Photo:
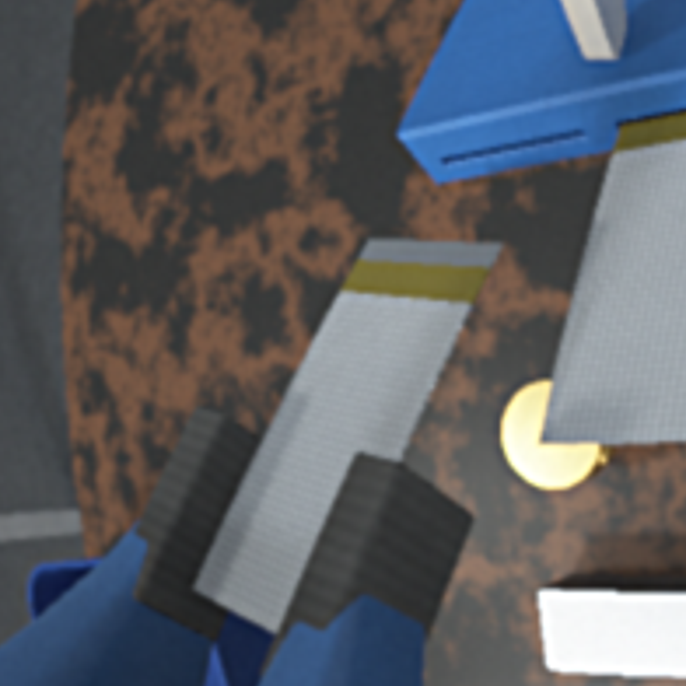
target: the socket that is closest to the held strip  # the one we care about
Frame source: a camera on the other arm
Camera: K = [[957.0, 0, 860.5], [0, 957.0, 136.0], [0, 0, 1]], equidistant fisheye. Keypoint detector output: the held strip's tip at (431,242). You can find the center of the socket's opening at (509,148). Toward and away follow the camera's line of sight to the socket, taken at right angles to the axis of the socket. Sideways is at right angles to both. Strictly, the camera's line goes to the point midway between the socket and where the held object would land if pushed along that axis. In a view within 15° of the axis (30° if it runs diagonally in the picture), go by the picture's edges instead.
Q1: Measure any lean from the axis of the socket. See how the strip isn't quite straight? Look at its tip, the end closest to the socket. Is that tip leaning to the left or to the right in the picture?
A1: Right
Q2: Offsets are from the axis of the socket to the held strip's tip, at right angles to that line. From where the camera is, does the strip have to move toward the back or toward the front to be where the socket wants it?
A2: back
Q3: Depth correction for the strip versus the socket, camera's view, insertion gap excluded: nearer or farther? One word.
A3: farther
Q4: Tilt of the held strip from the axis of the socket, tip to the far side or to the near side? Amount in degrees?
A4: 7° to the near side
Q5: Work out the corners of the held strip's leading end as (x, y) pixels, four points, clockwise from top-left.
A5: (373,238), (497,243), (498,245), (374,240)
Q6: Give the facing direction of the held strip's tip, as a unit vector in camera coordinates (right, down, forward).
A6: [0.21, -0.73, 0.65]
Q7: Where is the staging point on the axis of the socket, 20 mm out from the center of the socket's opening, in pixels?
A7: (475,242)
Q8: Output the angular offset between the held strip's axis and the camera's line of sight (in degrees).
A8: 66
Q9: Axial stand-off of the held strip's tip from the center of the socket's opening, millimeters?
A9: 27.0 mm
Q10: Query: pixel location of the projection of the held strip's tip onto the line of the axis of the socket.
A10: (462,278)
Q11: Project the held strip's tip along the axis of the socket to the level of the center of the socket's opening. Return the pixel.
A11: (484,111)
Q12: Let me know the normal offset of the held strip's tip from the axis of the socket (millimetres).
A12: 8.9
